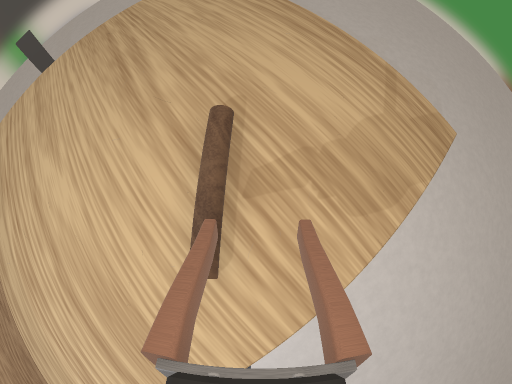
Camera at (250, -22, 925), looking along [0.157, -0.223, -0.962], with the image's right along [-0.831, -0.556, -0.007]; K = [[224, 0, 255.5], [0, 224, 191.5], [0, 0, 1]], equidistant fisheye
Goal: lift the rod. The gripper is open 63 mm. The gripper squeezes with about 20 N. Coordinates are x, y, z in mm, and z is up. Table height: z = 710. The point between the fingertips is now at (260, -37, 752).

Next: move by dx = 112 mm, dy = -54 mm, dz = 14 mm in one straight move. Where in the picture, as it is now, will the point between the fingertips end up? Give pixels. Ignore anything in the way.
(188, 107)

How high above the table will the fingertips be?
56 mm

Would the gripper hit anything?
No.

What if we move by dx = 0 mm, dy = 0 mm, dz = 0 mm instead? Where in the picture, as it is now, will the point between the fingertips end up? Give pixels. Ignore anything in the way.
(257, 229)

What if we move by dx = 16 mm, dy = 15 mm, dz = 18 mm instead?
(226, 231)
